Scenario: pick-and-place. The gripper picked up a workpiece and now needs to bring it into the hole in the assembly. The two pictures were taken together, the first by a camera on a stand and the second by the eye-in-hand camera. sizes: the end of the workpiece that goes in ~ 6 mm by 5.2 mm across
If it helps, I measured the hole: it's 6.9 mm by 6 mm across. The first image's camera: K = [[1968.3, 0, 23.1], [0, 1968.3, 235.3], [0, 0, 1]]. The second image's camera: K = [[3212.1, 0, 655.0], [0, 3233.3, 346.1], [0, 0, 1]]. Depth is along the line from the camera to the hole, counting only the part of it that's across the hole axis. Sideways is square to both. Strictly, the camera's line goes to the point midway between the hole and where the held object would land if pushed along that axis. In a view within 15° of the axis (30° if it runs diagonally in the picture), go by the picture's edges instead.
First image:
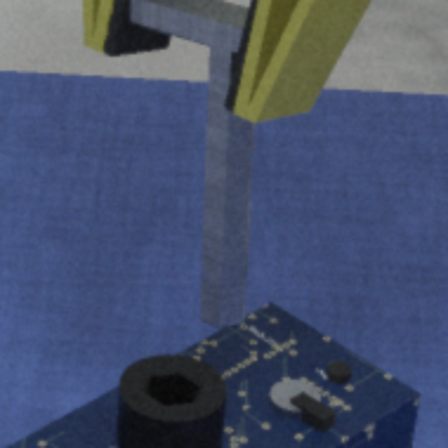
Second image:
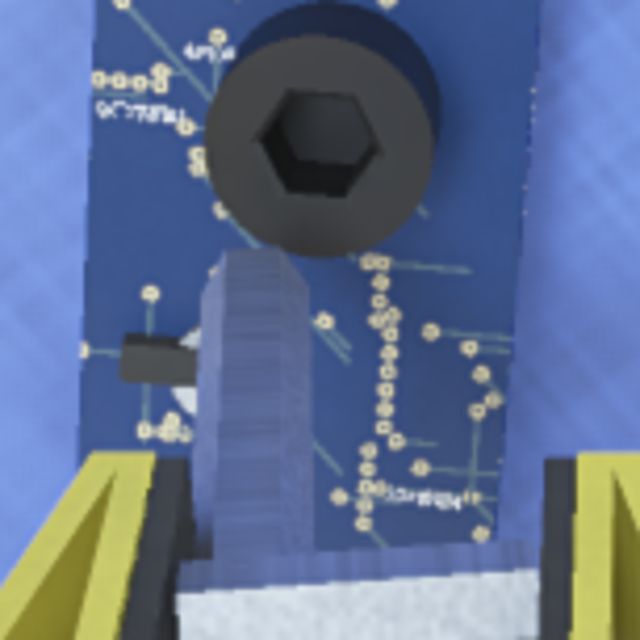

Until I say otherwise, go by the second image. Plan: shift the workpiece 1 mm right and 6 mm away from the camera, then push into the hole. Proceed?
Not yet. That move goes the wrong way. Tilt the workpiece's rear end 7 degrees left and 2 degrees toward the camera, pivoting on its tip. Twist it 7 degrees clockwise, as seen from its rear end. Move the workpiece 1 mm right and 6 mm toward the camera. Then slide it straight in.
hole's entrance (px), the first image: (172, 387)
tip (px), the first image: (222, 318)
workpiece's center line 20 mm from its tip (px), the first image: (228, 168)
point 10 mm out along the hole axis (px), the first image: (177, 321)
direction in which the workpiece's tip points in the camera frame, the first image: [0.01, 0.90, 0.44]
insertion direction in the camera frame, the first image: [-0.01, 0.83, 0.56]
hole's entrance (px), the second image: (317, 148)
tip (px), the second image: (256, 288)
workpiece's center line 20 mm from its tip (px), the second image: (253, 451)
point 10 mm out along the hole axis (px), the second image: (299, 201)
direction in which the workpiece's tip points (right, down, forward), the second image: [-0.10, -0.42, 0.90]
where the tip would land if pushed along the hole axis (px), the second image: (274, 237)
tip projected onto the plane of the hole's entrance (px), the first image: (217, 377)

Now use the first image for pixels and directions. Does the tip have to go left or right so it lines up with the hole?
left

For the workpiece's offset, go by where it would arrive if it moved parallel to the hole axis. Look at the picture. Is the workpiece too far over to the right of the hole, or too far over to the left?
right
